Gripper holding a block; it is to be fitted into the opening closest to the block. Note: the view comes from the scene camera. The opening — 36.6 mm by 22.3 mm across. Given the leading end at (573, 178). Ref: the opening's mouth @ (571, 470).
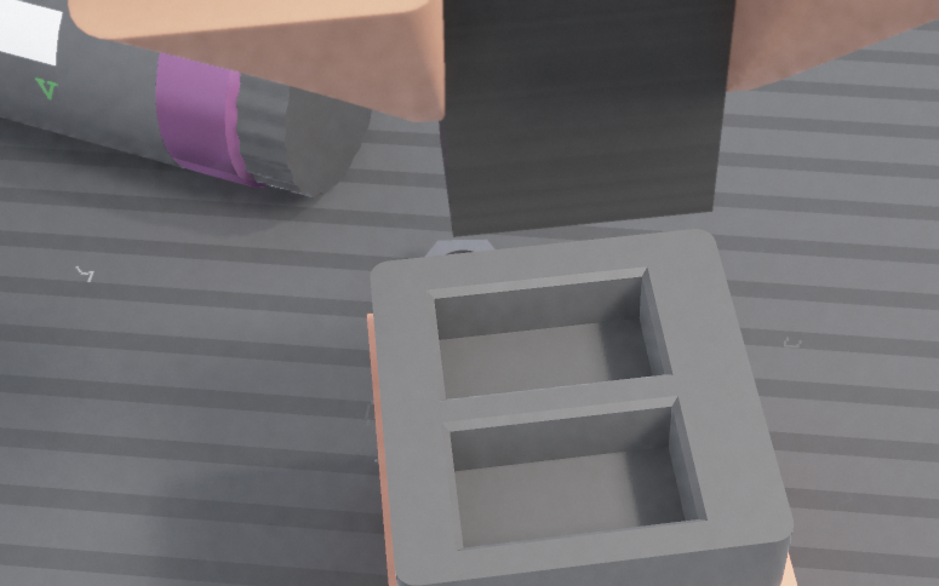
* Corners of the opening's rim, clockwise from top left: (449, 427), (672, 402), (698, 515), (462, 543)
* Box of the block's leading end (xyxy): [445, 123, 706, 236]
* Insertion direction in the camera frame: [0.00, 0.63, 0.78]
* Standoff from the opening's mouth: 65.4 mm

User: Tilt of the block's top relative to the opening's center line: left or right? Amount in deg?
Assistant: 0°

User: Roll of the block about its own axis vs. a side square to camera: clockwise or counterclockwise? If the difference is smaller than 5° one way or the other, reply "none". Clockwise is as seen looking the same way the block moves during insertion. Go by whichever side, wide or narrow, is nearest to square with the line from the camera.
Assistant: Counterclockwise

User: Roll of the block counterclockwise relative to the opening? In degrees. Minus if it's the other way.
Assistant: 0

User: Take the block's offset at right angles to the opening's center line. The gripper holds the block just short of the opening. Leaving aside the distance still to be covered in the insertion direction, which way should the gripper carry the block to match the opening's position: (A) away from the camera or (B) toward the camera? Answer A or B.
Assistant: A

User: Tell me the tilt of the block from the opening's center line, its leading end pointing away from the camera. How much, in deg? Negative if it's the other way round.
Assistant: 0
